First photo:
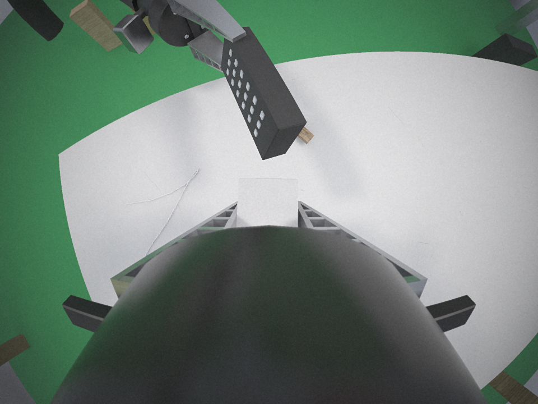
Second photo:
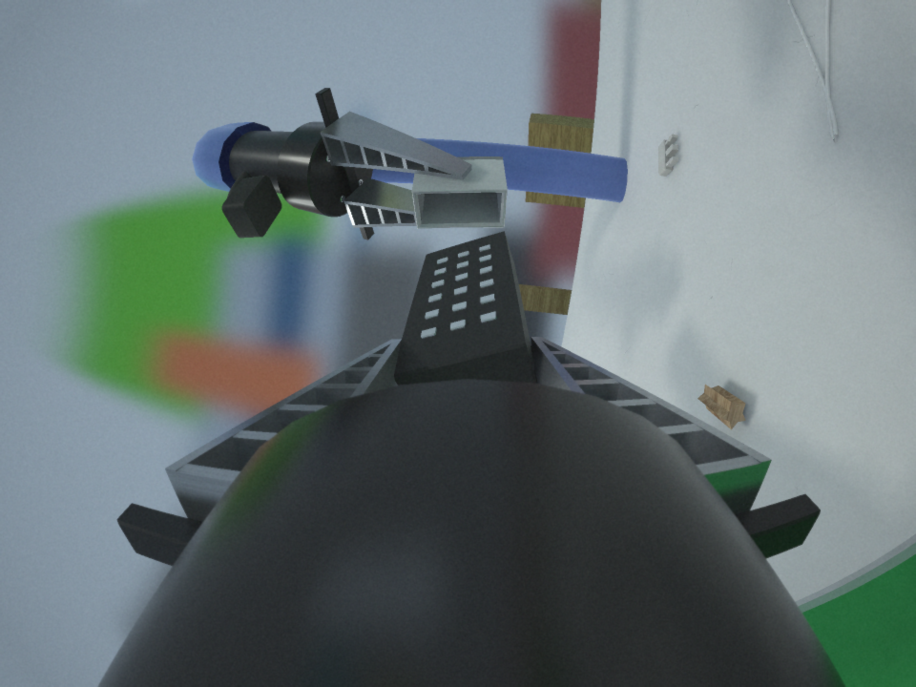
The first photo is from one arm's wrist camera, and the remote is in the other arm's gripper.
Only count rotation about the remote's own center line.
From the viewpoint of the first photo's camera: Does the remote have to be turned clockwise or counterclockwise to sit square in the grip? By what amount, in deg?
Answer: Counterclockwise, 17°

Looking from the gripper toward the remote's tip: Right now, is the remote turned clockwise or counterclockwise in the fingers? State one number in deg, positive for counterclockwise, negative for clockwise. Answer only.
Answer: 17

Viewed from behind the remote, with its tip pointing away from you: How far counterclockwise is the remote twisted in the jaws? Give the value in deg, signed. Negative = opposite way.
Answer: 17
